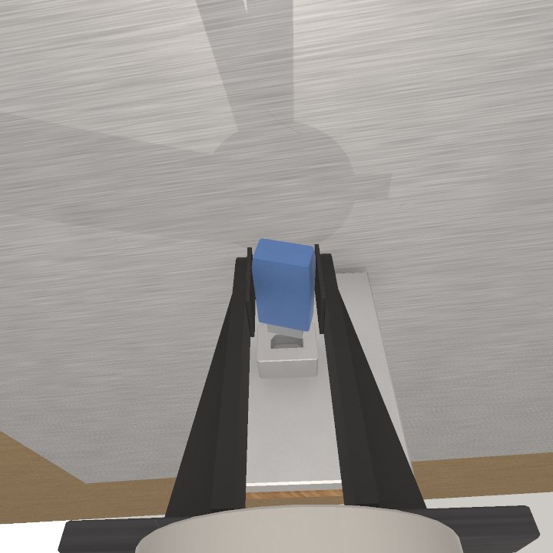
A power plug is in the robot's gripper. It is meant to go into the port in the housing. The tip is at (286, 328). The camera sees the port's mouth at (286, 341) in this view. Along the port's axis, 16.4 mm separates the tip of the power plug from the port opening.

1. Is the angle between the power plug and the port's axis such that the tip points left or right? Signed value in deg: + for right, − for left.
0

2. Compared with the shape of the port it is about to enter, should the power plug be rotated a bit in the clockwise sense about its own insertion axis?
No

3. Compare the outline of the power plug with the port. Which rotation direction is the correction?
Counterclockwise

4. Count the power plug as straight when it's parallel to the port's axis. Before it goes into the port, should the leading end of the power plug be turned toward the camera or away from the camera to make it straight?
toward

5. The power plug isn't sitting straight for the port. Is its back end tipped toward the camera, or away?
Toward

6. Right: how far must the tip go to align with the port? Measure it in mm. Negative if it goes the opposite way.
0

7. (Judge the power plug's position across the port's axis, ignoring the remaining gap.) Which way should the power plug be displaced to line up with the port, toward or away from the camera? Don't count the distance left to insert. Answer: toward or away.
away

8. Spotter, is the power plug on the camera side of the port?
Yes

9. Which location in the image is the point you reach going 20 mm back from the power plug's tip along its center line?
(285, 300)

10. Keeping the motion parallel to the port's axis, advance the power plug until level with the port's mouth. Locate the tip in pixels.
(287, 349)

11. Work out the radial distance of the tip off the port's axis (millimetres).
4
